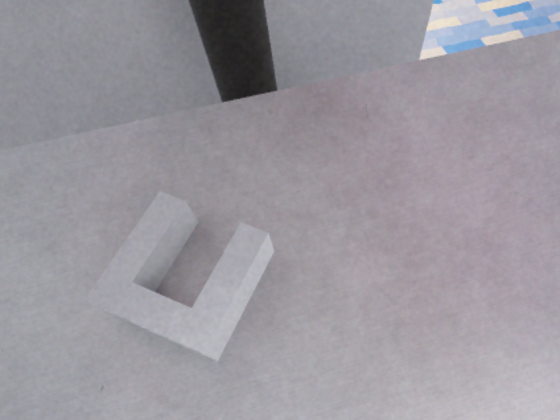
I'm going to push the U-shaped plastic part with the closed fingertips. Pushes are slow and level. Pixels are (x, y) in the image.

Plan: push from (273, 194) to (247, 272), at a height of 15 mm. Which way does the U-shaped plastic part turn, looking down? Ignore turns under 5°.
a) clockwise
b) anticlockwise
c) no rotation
a

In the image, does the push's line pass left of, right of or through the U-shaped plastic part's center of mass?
Right of it

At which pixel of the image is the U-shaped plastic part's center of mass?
(182, 281)
